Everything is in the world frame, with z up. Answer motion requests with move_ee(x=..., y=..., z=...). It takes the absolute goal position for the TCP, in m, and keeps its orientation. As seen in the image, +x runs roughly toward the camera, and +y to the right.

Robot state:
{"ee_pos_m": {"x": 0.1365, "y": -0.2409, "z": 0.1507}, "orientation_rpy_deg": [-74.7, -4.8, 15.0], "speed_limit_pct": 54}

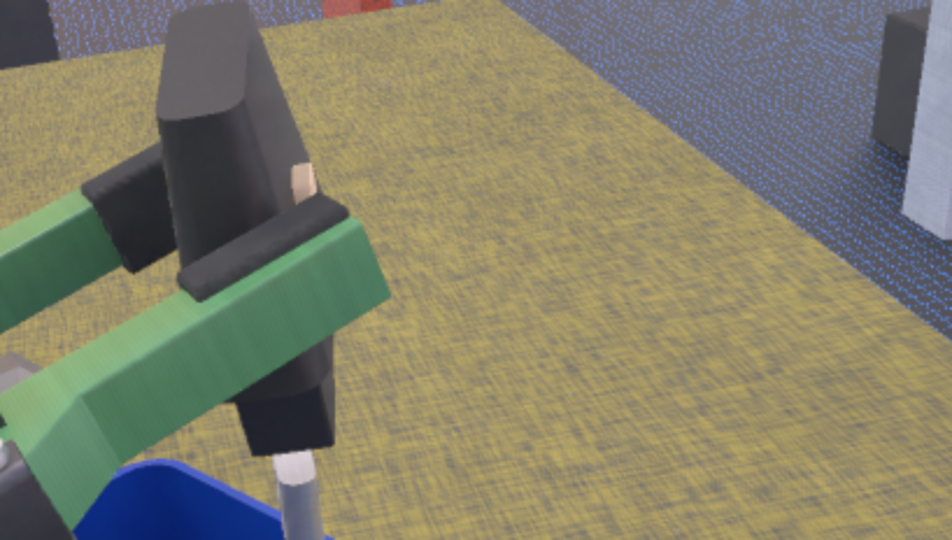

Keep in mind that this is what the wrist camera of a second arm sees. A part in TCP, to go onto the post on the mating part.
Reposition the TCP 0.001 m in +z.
move_ee(x=0.1365, y=-0.2409, z=0.1517)
